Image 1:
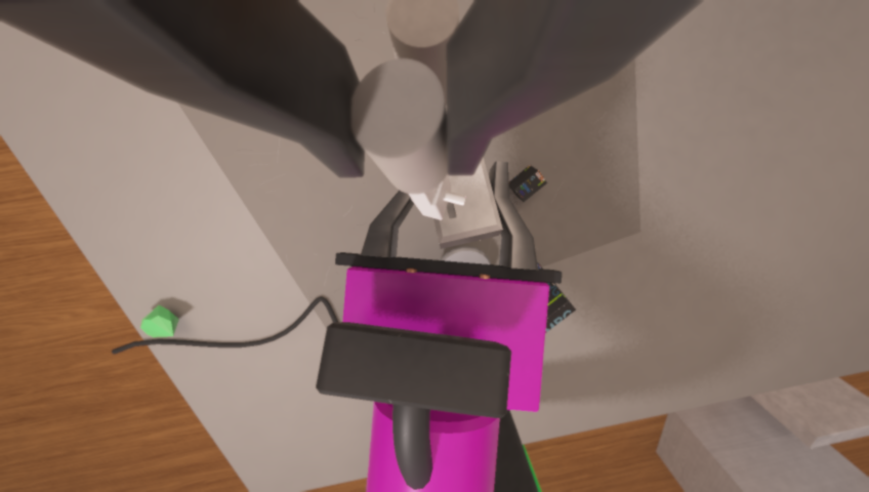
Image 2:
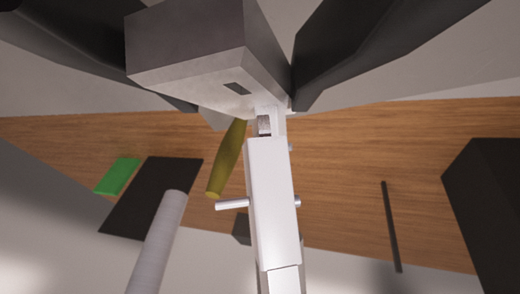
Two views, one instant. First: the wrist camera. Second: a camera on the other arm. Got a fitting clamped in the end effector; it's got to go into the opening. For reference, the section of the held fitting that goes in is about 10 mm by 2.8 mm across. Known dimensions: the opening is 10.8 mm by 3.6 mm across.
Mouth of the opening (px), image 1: (450, 207)
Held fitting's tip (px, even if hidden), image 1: (438, 204)
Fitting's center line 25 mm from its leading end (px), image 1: (431, 188)
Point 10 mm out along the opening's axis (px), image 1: (450, 200)
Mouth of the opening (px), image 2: (238, 89)
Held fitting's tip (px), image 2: (259, 120)
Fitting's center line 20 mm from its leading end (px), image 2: (268, 201)
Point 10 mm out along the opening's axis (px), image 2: (240, 127)
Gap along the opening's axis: 8.6 mm
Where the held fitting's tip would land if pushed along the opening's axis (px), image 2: (257, 86)
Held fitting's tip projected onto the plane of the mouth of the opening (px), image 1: (439, 209)
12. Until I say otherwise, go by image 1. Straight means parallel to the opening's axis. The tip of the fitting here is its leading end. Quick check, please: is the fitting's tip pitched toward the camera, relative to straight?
No
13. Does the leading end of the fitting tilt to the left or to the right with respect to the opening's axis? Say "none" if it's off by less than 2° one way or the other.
Right
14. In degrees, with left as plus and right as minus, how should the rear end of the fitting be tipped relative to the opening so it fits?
-3.5°
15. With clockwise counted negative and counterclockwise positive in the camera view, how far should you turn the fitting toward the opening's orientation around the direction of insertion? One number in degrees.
+29.5°
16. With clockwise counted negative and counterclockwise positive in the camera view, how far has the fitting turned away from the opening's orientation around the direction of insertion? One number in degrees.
-29.5°
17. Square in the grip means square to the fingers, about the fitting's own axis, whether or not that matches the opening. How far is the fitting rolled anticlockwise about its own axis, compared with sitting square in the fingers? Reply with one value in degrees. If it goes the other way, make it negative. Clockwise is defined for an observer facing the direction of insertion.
-16.8
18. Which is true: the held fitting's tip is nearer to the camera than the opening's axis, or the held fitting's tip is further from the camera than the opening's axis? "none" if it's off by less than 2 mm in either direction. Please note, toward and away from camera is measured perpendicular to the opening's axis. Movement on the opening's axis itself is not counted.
none
